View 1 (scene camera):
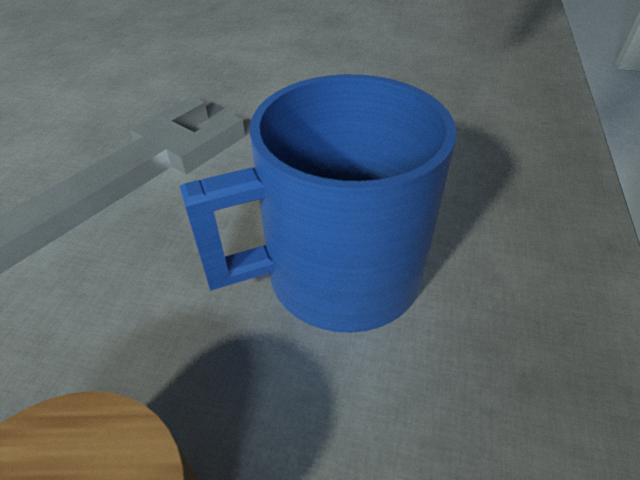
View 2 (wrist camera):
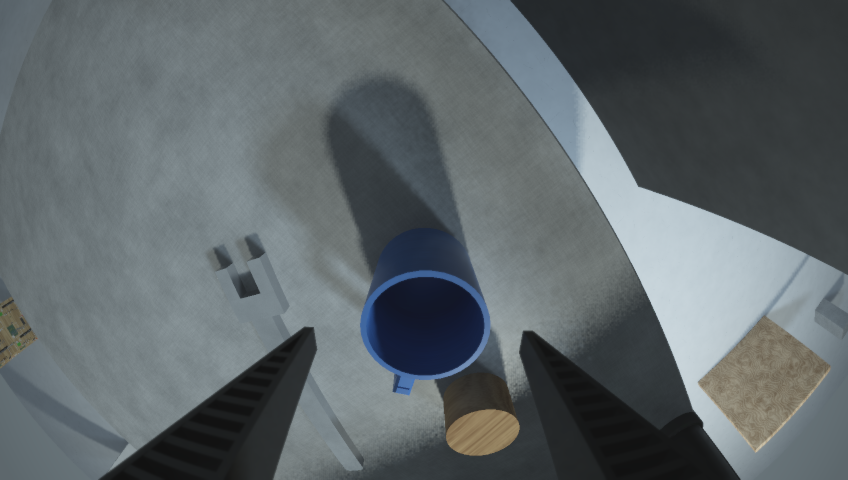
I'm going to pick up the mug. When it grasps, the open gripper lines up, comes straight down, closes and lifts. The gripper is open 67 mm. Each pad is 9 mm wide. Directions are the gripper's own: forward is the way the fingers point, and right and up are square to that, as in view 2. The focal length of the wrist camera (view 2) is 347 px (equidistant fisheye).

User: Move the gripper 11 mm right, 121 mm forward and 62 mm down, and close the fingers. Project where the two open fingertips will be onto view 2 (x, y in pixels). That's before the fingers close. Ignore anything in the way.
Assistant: (387, 317) and (481, 318)

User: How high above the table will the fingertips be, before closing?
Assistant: 35 mm

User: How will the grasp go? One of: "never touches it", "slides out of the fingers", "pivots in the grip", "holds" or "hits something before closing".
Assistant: hits something before closing
